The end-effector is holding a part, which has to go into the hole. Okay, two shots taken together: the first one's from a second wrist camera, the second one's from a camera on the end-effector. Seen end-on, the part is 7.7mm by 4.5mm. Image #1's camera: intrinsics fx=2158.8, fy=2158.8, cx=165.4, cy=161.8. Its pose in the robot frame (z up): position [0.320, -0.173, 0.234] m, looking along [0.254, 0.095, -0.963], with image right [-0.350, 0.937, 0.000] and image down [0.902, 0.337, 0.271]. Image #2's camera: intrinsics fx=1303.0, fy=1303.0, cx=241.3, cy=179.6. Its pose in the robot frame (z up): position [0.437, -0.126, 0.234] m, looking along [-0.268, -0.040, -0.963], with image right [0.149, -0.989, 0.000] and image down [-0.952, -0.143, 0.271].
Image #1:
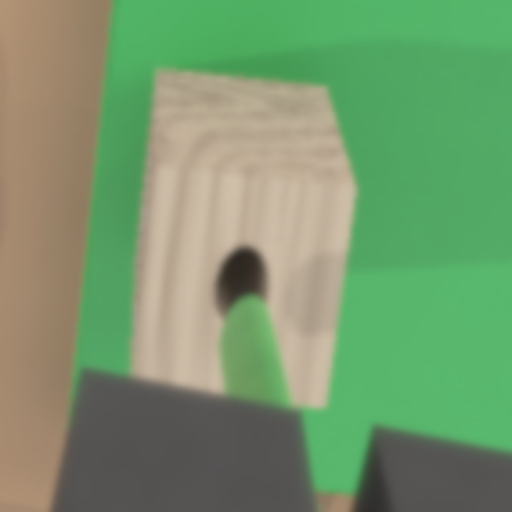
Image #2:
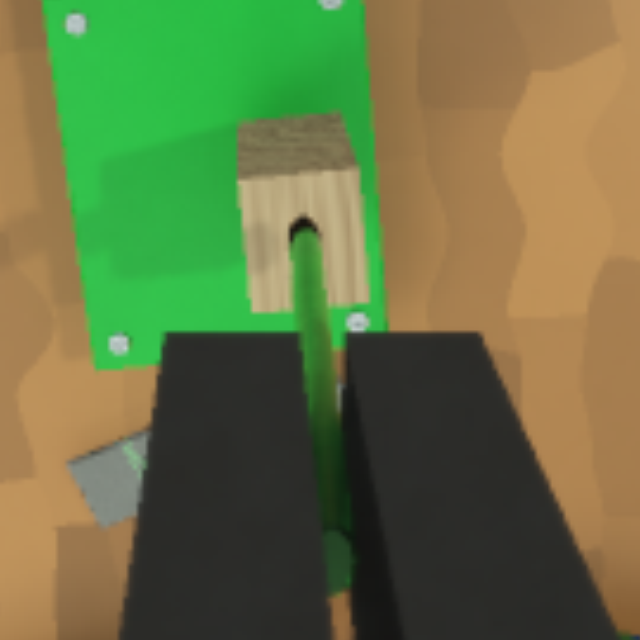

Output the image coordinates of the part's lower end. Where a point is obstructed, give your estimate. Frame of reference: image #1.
(244, 336)
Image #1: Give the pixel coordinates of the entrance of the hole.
(241, 289)
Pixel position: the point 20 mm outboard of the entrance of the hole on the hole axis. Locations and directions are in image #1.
(249, 370)
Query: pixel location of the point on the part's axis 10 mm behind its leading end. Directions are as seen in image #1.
(252, 373)
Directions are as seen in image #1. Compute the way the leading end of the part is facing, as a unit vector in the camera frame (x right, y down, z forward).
[-0.03, -0.22, 0.97]
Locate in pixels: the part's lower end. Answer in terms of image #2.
(305, 253)
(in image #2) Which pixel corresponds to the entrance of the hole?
(304, 242)
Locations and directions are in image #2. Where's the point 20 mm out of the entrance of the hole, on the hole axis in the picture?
(311, 289)
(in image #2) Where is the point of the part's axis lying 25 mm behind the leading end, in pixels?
(312, 328)
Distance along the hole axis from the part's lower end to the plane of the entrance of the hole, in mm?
8.8 mm
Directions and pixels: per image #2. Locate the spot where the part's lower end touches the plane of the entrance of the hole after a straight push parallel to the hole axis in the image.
(302, 234)
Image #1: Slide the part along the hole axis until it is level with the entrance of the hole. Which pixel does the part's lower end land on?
(241, 303)
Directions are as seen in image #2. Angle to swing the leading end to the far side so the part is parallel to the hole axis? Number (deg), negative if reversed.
2.9
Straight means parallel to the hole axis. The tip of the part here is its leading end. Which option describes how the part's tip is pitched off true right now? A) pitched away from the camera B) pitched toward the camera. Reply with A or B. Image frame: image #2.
B
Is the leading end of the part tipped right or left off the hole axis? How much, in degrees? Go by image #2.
1.3 degrees right
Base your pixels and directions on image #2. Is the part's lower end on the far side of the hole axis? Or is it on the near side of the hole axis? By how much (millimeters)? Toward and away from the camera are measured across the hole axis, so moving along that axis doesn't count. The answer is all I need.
1.3 mm to the near side
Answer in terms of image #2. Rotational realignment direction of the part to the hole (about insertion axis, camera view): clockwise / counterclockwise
counterclockwise
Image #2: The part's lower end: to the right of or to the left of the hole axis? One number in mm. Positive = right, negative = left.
-0.1
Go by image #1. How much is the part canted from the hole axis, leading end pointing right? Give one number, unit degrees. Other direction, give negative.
-1.7
